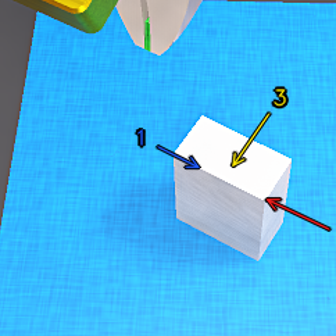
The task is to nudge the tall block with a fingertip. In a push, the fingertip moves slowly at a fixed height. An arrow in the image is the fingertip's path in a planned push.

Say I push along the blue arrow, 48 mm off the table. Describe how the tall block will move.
It slides along with almost no turn.
